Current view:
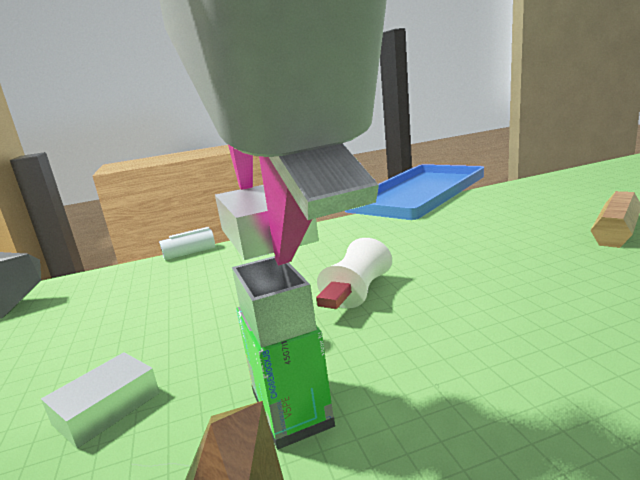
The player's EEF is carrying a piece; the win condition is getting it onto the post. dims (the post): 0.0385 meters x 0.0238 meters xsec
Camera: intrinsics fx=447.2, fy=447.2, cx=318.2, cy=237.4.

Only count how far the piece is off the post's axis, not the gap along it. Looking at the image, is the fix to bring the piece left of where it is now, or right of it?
The fix is to bring it left.
